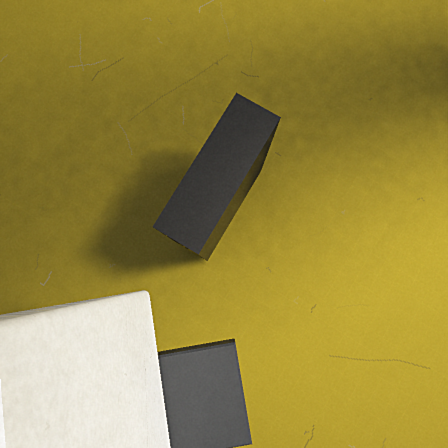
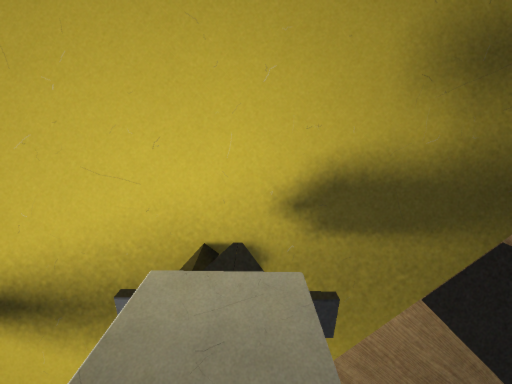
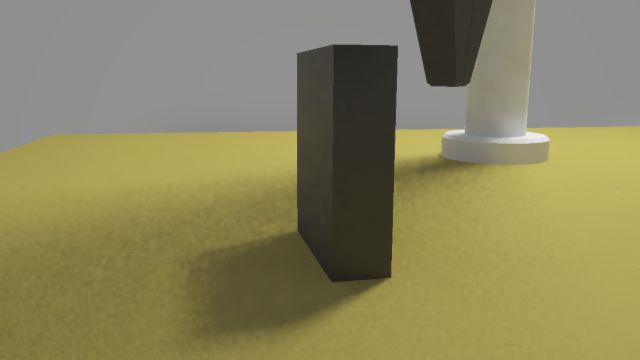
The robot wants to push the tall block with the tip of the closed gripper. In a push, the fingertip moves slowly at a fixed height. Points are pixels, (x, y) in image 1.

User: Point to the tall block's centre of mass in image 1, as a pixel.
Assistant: (219, 192)
